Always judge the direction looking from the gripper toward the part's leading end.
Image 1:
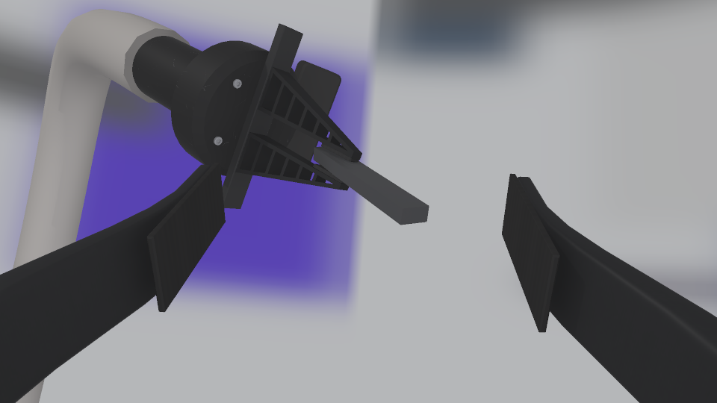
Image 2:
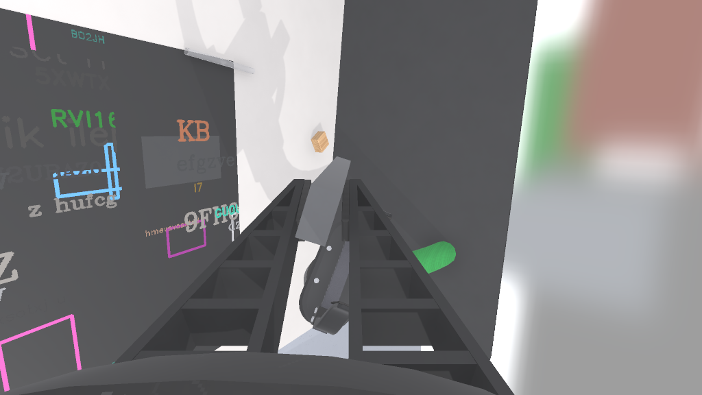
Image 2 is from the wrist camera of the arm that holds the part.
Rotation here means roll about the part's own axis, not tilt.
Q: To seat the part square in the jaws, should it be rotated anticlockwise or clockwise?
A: Anticlockwise
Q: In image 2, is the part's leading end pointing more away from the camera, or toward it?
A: Away
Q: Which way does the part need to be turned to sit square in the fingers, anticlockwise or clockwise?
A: Anticlockwise
